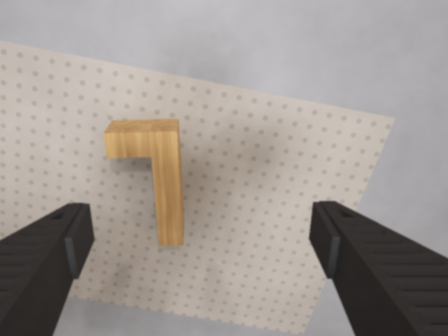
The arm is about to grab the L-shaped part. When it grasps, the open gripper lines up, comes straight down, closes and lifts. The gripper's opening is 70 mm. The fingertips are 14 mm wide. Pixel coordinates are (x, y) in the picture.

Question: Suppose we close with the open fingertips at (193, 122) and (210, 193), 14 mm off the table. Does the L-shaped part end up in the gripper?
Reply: No
